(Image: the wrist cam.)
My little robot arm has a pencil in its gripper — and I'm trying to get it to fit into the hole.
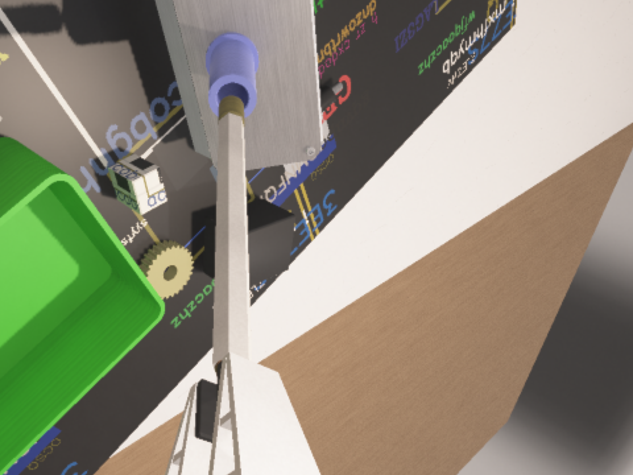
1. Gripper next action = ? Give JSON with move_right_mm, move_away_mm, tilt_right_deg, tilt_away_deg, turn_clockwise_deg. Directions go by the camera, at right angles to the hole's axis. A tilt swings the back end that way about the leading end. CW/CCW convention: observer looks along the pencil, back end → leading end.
{"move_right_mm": 0.5, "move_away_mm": 0.3, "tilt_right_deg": 0, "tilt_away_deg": 0, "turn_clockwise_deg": 0}
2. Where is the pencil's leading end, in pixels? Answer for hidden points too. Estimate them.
x=231, y=106
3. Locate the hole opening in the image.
x=232, y=98
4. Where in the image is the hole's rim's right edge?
x=248, y=98
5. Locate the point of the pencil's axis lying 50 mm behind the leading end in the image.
x=231, y=184
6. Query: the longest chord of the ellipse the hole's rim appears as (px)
32 px
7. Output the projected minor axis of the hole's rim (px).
30 px
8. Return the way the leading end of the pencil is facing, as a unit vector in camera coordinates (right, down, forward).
[-0.01, -0.74, 0.67]
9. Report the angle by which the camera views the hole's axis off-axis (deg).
26°
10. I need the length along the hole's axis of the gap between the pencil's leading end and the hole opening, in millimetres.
6.9 mm
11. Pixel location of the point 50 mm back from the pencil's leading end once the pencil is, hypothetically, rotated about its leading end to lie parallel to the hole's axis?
x=231, y=184
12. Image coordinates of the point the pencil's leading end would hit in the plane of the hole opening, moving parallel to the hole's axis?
x=231, y=97
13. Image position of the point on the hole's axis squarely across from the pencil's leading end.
x=232, y=107
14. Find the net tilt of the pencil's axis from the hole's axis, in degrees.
0°
